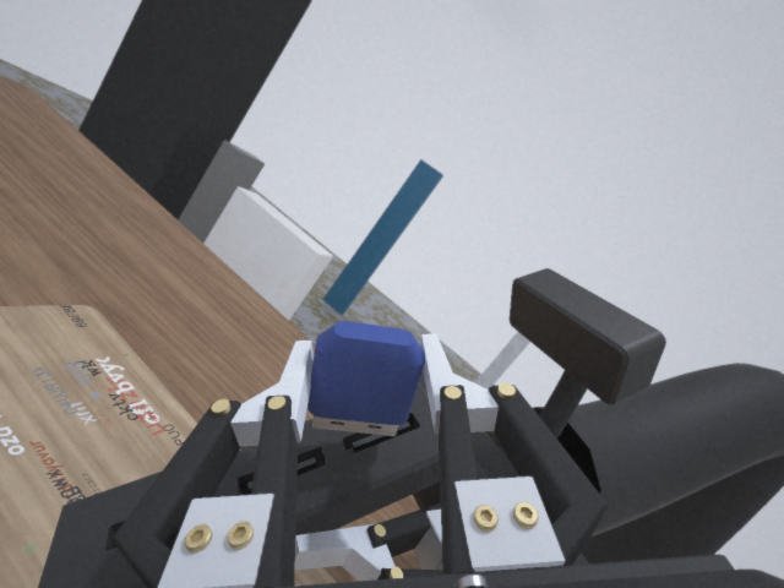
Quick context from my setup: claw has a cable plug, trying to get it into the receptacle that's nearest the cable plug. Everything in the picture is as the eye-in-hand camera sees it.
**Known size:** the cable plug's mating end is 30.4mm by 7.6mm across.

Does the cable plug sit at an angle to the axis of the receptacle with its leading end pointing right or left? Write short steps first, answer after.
Leading end at (354, 424)
30 mm back along its center line: (369, 359)
If it were straight, that would be at (347, 363)
The difference has a component of 21.6 px right
At about 3.05 px/mm, that's 21.6 / 3.05 = 7.1 mm
Its back end leans asin(7.1 / 30) = 14° that way, so its leading end points left
Answer: left
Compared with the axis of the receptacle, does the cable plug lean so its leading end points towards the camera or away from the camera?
towards
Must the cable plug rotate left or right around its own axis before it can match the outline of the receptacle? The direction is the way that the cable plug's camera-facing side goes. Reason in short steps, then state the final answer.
Across its leading end, its midline runs from (313, 420) to (394, 428)
Matched to the receptacle, that would run from (314, 432) to (391, 417)
So it's rolled about 21° left
Answer: right
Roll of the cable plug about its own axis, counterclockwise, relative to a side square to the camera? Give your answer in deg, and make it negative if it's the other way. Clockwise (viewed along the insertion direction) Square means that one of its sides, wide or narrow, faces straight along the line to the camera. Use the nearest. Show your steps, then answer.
Across its leading end, its midline runs from (313, 420) to (394, 428)
Square to the camera, that would run from (314, 415) to (394, 433)
So it's rolled about 8° counterclockwise
Answer: 8
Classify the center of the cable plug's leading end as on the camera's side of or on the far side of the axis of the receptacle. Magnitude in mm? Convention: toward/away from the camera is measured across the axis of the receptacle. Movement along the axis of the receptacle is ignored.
4.6 mm to the camera's side
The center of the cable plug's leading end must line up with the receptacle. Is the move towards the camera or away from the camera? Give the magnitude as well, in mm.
4.6 mm away
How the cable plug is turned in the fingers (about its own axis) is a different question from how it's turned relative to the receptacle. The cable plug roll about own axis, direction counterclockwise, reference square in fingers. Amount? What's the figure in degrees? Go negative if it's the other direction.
1
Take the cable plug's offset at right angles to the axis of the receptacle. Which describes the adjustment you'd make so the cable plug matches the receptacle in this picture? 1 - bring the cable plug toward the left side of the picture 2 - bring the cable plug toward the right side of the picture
2
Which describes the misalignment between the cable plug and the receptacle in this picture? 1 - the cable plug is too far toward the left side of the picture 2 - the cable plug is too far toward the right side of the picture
1
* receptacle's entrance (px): (381, 432)
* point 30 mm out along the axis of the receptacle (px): (378, 378)
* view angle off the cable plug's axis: 44°
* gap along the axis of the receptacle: 12.5 mm
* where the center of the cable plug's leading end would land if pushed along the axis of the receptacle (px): (357, 445)
